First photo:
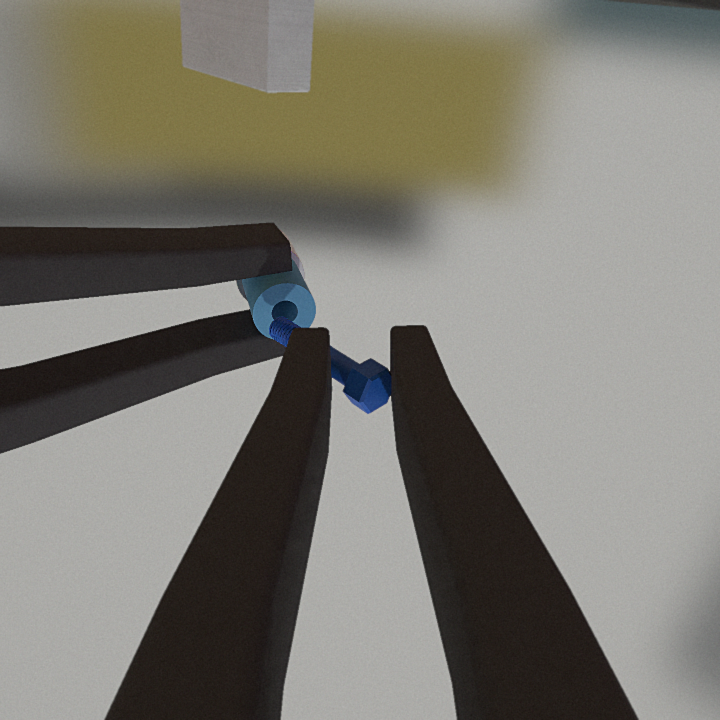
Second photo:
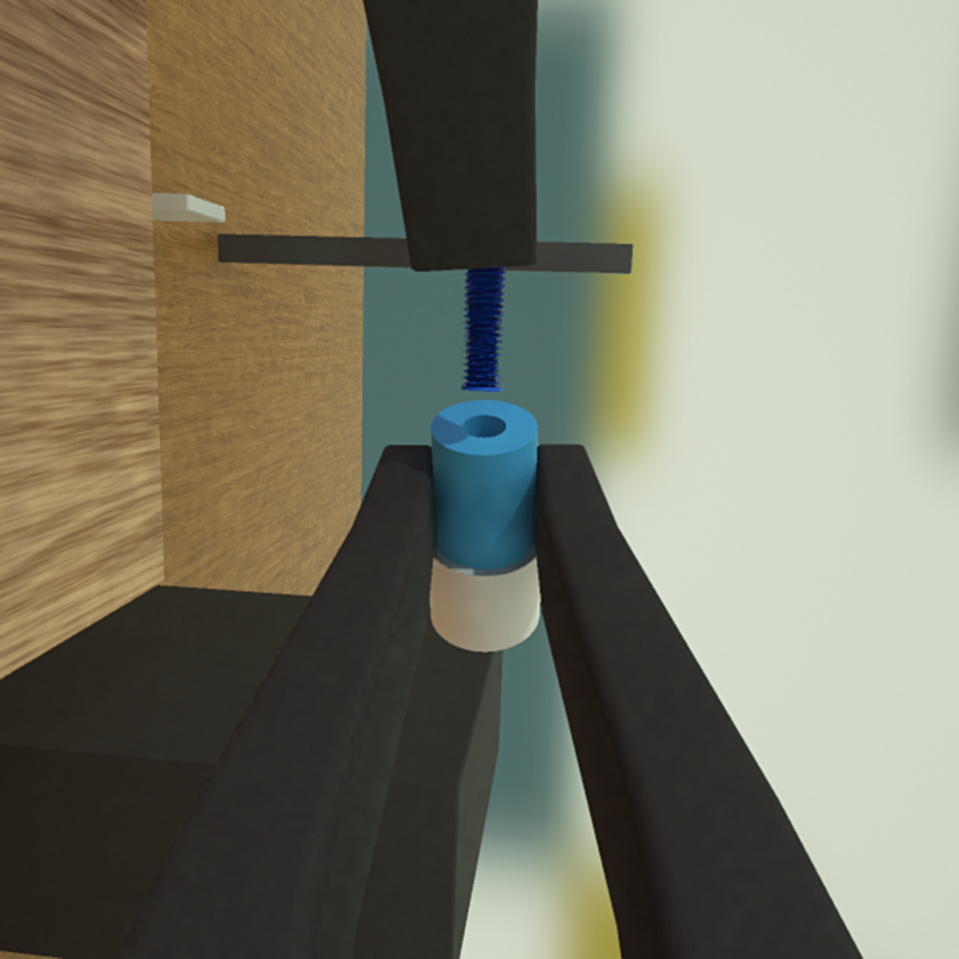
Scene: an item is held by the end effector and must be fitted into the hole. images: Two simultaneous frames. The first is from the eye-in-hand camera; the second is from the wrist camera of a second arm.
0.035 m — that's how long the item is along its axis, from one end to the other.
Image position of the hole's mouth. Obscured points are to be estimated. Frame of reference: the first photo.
(284, 312)
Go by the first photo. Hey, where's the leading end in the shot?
(278, 327)
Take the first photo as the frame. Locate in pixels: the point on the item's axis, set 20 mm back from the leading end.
(332, 362)
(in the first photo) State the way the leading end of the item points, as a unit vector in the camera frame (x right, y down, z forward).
[-0.68, -0.42, 0.60]
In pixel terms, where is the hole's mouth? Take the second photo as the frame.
(484, 426)
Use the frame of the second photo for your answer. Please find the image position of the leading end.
(480, 390)
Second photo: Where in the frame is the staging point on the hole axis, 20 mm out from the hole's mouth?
(483, 300)
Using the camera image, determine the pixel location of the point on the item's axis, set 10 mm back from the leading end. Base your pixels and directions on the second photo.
(483, 319)
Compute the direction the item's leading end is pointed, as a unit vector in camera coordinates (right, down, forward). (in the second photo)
[-0.04, 0.99, 0.13]
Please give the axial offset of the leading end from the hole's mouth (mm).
8
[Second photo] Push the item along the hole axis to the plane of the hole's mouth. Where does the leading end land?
(481, 436)
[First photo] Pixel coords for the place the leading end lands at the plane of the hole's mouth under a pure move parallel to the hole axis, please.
(272, 312)
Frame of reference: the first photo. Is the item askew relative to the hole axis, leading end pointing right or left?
Left
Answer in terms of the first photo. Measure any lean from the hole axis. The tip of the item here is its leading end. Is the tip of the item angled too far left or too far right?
Too far left
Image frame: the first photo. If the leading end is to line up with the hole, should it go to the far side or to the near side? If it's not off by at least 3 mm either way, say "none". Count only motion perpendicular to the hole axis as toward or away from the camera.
none
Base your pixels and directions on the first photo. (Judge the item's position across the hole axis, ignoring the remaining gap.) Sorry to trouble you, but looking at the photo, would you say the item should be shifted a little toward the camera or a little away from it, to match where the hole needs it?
away
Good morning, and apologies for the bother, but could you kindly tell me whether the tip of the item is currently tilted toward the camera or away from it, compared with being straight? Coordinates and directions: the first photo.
Toward
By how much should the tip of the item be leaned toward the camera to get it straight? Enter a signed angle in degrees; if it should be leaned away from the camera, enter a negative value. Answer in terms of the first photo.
-9°
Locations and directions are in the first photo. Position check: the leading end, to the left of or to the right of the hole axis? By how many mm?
3 mm left
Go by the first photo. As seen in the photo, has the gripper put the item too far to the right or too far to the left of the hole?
It has put it too far to the left.
